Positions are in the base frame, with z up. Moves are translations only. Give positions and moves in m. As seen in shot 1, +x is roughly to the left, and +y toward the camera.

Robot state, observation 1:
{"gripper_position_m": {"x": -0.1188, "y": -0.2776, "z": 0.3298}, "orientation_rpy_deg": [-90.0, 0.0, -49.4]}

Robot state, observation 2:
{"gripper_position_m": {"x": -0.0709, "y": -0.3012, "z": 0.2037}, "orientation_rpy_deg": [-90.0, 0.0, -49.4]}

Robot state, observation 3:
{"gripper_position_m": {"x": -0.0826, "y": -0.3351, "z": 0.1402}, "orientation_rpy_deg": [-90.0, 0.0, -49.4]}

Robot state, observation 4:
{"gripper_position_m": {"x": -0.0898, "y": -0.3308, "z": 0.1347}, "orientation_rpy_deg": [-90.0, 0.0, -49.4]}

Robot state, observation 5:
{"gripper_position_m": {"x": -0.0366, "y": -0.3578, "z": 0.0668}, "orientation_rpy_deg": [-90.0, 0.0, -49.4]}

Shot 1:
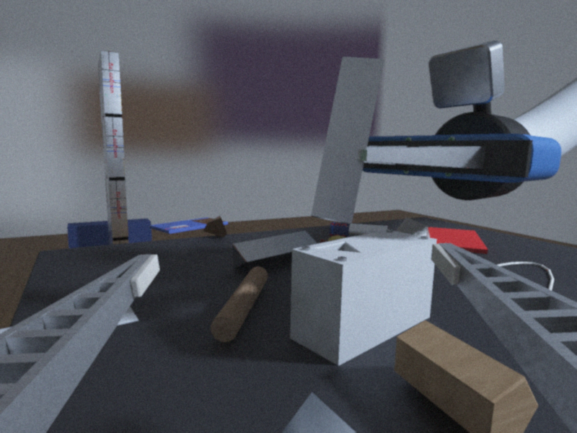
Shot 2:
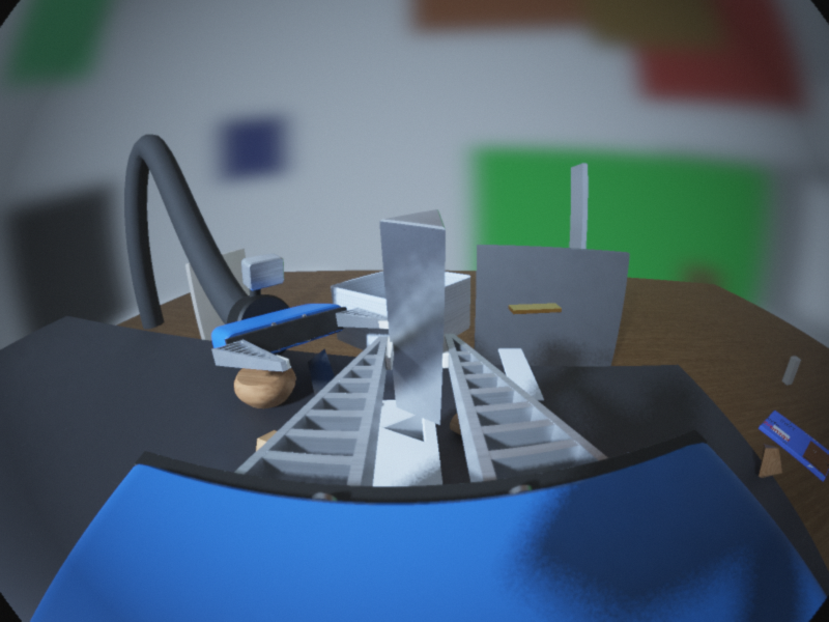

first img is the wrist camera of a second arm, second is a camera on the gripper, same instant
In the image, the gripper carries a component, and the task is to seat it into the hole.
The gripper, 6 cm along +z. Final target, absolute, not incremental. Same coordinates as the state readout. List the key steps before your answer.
Now at {"x": -0.0366, "y": -0.3578, "z": 0.0668}
Move by {"x": 0.0000, "y": 0.0000, "z": 0.0600}
x: -0.0366 + 0.0000 = -0.0366
y: -0.3578 + 0.0000 = -0.3578
z: 0.0668 + 0.0600 = 0.1268
Answer: {"x": -0.0366, "y": -0.3578, "z": 0.1268}
